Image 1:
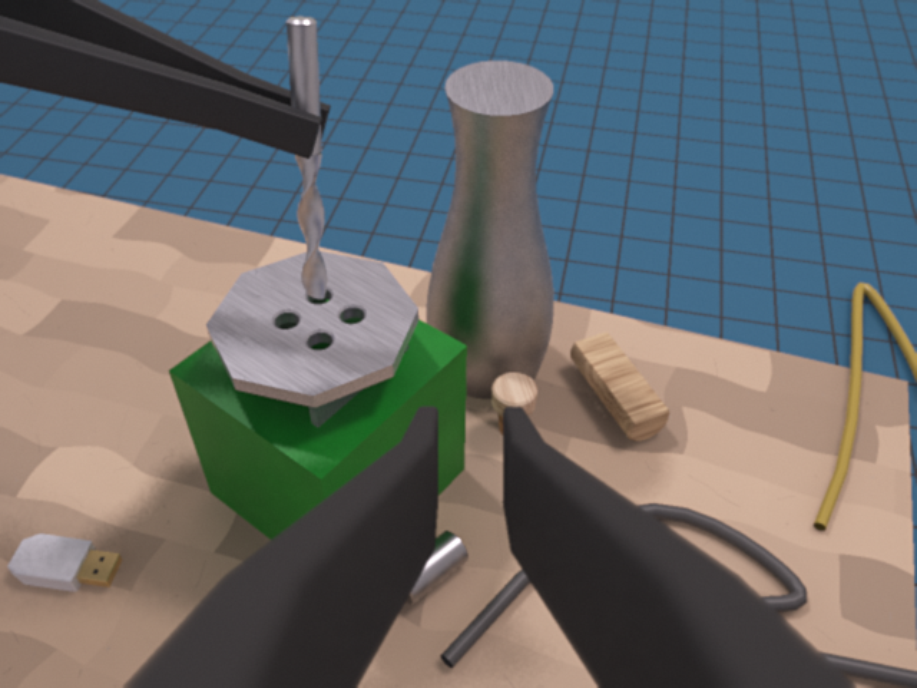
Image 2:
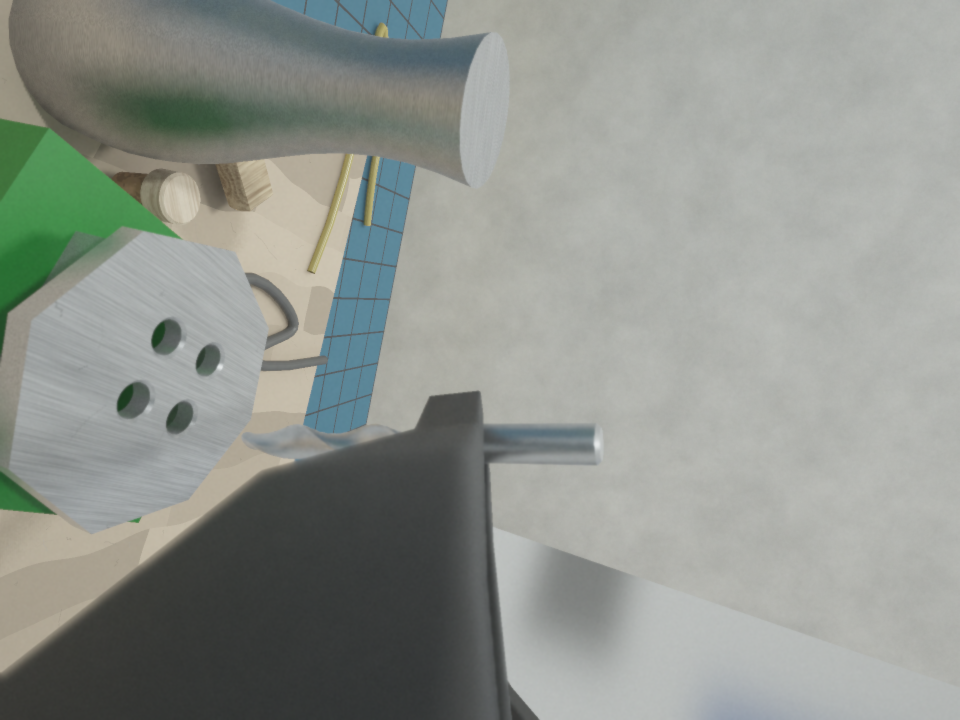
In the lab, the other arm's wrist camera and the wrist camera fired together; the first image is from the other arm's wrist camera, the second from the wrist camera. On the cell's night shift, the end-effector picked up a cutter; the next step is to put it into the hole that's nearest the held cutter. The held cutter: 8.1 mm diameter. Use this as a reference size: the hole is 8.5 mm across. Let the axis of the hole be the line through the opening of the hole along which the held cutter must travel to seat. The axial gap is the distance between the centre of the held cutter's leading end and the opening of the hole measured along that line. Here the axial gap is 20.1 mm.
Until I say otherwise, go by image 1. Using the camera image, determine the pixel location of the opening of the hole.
(319, 339)
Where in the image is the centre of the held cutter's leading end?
(314, 294)
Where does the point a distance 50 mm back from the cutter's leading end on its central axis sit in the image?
(307, 134)
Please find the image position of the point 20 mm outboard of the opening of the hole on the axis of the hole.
(312, 294)
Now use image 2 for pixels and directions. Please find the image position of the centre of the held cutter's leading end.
(252, 441)
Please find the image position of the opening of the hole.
(182, 418)
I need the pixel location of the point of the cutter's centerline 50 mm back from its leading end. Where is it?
(449, 442)
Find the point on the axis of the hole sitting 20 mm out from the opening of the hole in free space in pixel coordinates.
(250, 442)
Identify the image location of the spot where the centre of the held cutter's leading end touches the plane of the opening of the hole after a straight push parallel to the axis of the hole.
(184, 417)
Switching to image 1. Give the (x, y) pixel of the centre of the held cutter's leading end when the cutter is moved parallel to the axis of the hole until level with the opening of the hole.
(321, 339)
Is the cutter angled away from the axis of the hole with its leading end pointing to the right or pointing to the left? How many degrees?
Left, 5°
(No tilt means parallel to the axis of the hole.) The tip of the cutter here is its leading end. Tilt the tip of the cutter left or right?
Right
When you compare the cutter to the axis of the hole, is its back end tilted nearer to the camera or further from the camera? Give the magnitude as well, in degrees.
Further, 16°
